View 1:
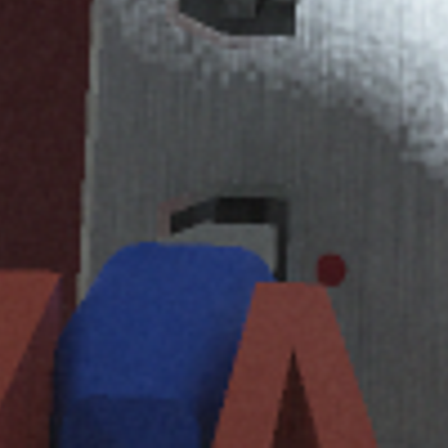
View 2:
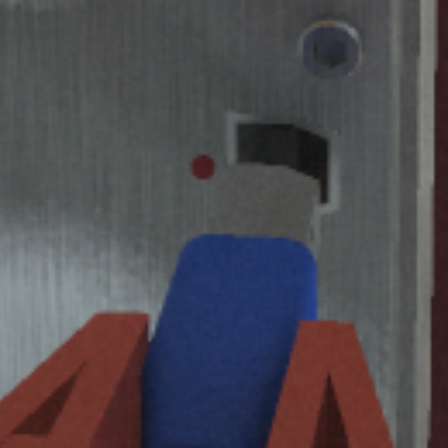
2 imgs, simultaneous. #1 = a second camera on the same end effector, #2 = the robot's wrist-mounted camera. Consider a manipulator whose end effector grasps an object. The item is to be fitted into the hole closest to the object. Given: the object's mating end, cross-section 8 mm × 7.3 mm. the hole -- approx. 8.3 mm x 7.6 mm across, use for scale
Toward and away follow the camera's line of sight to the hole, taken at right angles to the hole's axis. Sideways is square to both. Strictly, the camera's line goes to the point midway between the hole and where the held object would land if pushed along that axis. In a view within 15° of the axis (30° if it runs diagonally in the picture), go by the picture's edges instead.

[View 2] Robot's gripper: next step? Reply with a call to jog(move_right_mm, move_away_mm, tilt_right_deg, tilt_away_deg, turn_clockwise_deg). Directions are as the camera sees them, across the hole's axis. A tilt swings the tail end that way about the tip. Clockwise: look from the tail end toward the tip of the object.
jog(-0.1, 0.0, 0, 0, 0)
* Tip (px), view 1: (214, 290)
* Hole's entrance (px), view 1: (227, 264)
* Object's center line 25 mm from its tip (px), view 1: (147, 440)
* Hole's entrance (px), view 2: (282, 169)
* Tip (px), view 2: (274, 208)
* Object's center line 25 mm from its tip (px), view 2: (216, 433)
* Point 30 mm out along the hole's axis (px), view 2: (219, 427)
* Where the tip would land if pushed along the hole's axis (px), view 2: (283, 169)
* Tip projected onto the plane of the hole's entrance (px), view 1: (226, 264)
